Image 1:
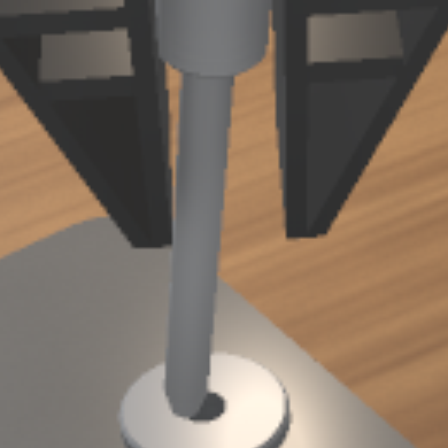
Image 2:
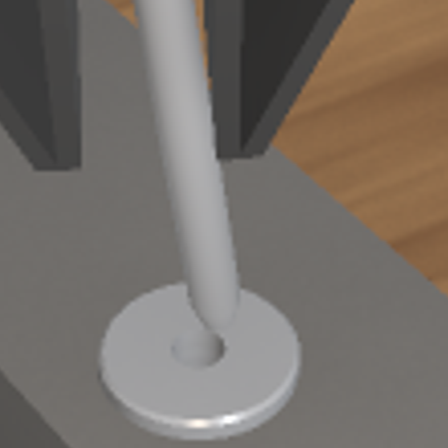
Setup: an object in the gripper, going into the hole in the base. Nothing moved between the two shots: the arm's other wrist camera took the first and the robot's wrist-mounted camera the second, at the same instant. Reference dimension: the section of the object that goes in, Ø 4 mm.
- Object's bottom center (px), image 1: (184, 408)
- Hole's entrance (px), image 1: (203, 406)
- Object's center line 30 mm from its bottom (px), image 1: (204, 123)
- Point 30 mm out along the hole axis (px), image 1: (175, 123)
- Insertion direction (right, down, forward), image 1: [0.09, 0.64, 0.76]
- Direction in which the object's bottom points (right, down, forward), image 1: [-0.04, 0.63, 0.78]
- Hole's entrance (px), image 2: (198, 348)
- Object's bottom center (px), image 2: (218, 320)
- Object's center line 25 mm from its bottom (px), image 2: (172, 55)
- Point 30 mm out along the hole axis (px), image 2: (198, 25)
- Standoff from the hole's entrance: 0.0014 m
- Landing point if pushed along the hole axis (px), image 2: (218, 333)
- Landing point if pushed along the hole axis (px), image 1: (186, 419)
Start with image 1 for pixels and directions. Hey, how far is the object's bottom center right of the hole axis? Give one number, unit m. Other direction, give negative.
-0.0018
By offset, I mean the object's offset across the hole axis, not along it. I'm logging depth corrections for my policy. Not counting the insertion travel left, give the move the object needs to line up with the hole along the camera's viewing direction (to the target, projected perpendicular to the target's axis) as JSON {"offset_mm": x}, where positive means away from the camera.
{"offset_mm": 1.5}
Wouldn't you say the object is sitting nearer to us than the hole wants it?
Yes
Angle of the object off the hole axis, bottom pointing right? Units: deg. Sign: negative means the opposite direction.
-8
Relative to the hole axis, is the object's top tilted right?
Yes
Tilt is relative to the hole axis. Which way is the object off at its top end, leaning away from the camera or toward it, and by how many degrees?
Toward the camera, 2°
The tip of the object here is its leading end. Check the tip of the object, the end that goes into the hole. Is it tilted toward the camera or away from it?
Away from it
